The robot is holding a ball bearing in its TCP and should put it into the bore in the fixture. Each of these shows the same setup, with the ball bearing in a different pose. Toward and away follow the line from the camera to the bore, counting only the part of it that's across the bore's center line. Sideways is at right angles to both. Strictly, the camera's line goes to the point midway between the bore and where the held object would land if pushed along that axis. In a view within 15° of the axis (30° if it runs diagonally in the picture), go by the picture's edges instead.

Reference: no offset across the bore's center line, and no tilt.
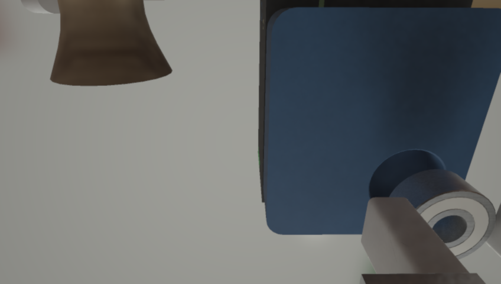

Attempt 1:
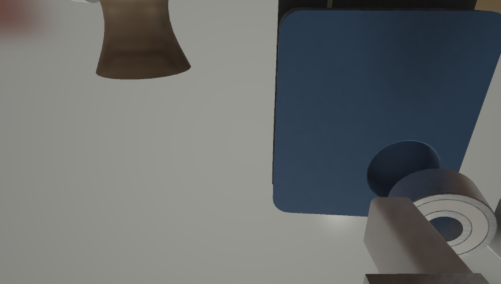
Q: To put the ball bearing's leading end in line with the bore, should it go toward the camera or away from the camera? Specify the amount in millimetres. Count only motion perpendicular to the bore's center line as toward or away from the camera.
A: away, 2.0 mm

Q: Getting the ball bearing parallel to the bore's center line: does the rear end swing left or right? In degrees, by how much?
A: right, 9 degrees
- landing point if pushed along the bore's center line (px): (404, 166)

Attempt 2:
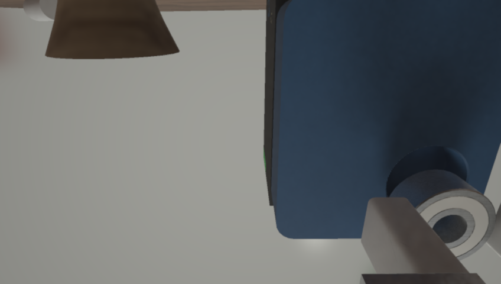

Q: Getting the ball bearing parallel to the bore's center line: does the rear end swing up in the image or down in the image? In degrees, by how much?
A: 0 degrees
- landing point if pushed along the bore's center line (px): (415, 195)

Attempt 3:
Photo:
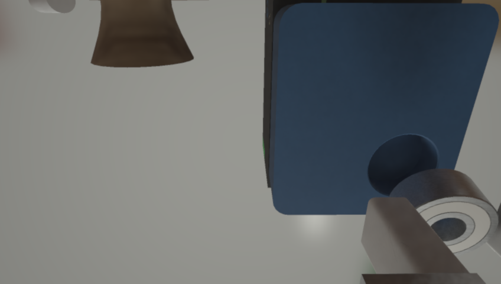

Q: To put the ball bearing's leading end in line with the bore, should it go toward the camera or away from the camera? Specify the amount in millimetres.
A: away, 1.5 mm

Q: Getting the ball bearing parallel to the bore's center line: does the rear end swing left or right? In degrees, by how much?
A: right, 11 degrees
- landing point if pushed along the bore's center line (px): (397, 166)

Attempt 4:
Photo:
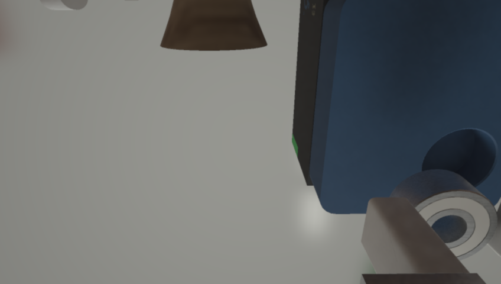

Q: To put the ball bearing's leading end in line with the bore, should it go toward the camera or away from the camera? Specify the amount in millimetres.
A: away, 11.7 mm
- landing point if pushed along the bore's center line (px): (401, 176)

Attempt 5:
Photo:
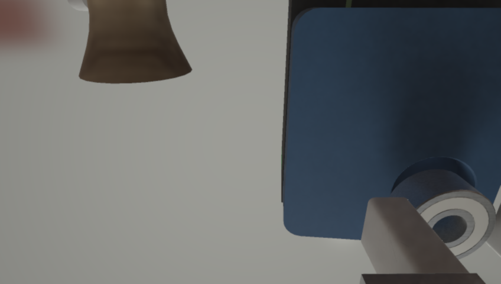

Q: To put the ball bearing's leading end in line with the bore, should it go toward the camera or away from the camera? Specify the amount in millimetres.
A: away, 3.4 mm

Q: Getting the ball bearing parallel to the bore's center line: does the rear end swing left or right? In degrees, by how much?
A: left, 5 degrees
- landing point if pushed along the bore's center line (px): (416, 191)

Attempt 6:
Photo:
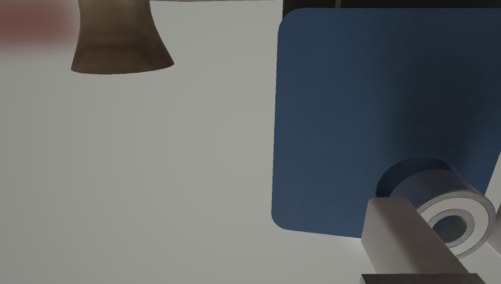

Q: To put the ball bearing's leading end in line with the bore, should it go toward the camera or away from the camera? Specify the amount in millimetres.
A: away, 0.1 mm

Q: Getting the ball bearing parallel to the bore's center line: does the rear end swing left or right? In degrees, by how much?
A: left, 8 degrees
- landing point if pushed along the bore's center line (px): (418, 191)
